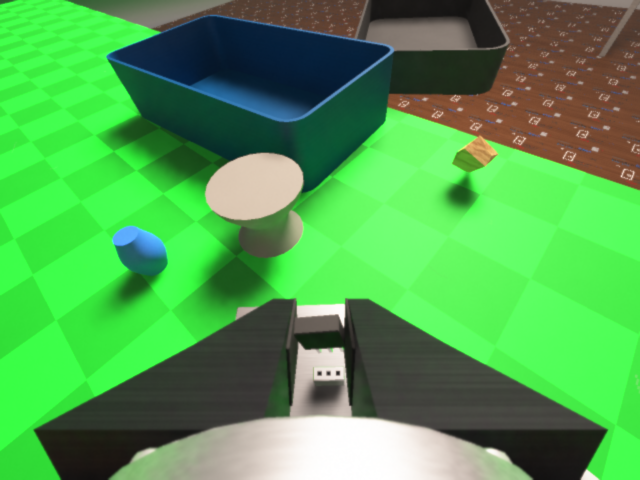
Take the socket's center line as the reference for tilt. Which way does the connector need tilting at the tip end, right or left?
Left
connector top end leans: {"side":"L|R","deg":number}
{"side":"L","deg":8}
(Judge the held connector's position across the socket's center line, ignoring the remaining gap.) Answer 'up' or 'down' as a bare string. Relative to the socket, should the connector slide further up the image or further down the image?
down
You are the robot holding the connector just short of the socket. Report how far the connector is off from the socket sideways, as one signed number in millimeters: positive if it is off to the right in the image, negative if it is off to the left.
+2 mm
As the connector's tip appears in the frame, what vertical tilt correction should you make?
Tip tilted up
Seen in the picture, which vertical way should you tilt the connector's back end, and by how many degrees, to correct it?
Down, 2°
